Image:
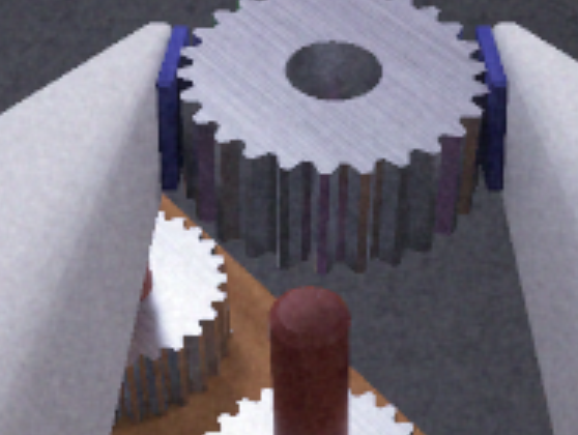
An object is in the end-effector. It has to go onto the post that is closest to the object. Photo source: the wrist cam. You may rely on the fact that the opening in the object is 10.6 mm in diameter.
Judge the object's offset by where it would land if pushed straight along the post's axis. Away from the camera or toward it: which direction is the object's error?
Away from the camera.
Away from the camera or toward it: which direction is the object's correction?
Toward the camera.
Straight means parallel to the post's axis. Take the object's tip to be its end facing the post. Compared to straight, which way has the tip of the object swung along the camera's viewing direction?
Toward the camera
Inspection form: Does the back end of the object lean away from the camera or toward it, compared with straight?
The back end leans 2° away from the camera.
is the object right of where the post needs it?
yes
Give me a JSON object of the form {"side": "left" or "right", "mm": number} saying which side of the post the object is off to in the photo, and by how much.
{"side": "right", "mm": 2.6}
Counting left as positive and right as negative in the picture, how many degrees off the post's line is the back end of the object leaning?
-2°
